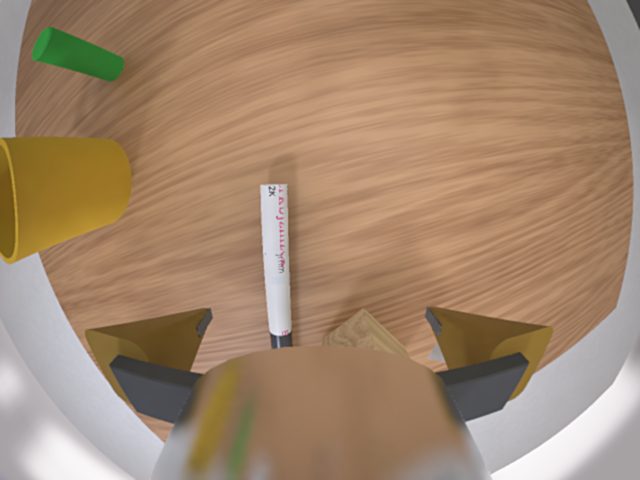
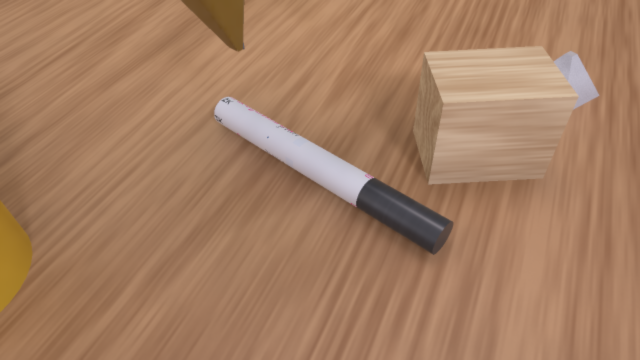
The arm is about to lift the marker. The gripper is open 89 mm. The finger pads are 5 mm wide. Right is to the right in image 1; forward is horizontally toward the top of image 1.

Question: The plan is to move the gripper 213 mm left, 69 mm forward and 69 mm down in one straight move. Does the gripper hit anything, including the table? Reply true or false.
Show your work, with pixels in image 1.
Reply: Path of the gripper's tip: (318, 317) to (75, 178)
Height above the table: 72 mm to 3 mm
After 84 mm, a finger hits the mug at (29, 235).
Answer: true

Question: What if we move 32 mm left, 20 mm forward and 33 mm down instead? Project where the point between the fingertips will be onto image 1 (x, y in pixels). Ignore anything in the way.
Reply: (253, 244)

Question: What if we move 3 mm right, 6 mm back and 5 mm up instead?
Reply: (327, 336)
